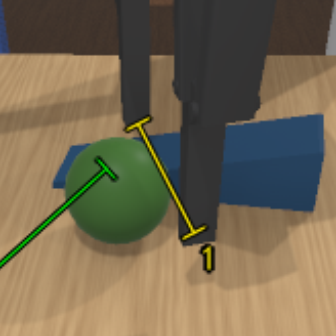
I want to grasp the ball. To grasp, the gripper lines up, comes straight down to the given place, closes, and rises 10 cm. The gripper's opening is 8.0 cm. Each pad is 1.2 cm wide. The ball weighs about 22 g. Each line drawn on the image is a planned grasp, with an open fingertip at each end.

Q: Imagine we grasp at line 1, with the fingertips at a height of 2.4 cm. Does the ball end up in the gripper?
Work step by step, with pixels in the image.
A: Open fingertips: (138, 124) and (193, 232)
Way in: clear.
The fingers overlap it by 1.2 cm from their tips.
They only catch its edge, so the first finger pushes it aside.
Answer: No
